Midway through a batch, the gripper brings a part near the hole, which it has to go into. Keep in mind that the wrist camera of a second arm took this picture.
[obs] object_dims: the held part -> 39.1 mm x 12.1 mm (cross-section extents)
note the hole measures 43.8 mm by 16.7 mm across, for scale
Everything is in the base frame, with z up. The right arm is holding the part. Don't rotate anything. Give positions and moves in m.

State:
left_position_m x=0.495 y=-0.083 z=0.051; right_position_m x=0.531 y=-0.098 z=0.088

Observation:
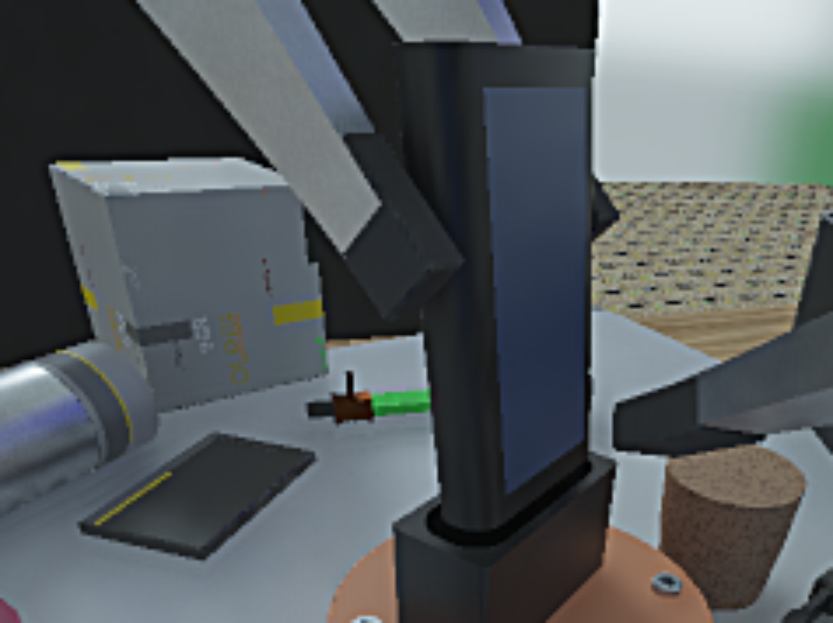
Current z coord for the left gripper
0.051 m
